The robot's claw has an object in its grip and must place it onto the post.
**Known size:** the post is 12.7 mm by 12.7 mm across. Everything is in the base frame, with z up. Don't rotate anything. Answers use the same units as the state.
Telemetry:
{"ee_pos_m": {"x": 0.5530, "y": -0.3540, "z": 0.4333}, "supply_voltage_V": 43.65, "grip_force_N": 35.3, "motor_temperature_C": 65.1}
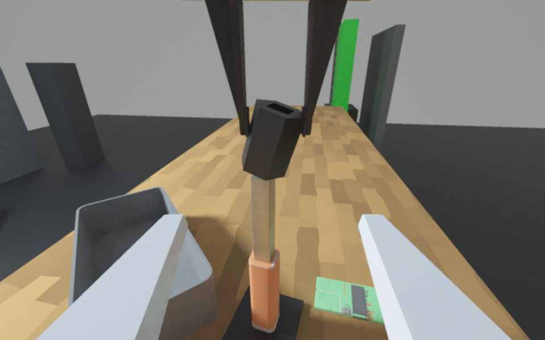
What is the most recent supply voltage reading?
43.65 V

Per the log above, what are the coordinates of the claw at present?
{"x": 0.5530, "y": -0.3540, "z": 0.4333}
